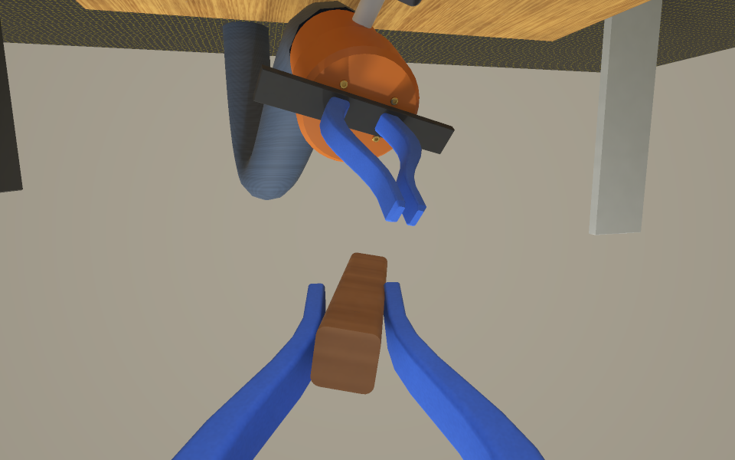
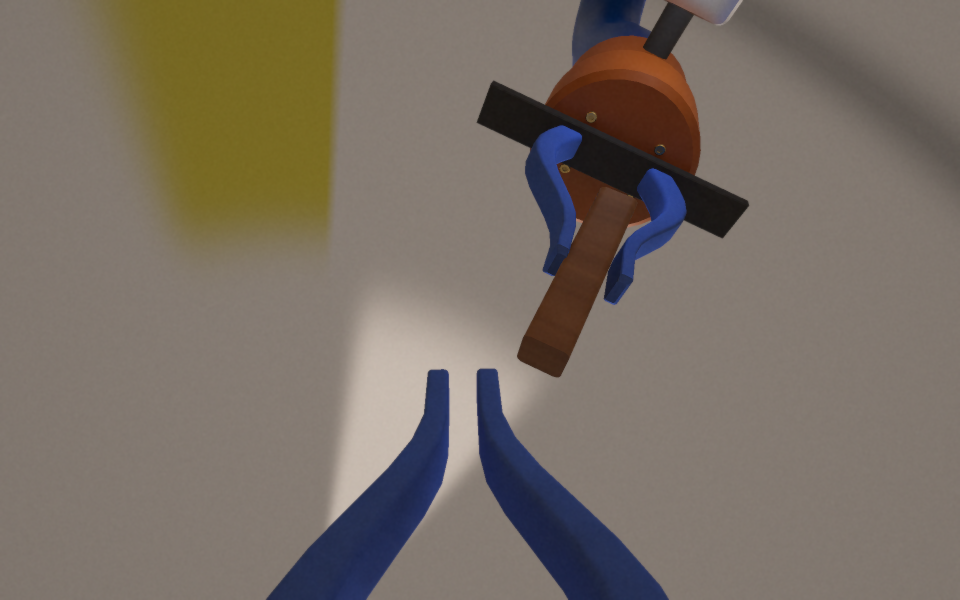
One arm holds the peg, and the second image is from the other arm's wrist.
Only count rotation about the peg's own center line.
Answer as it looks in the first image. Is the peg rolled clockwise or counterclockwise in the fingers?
clockwise
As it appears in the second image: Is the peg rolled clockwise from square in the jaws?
no
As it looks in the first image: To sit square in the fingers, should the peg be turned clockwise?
no
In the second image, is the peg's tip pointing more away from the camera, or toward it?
toward
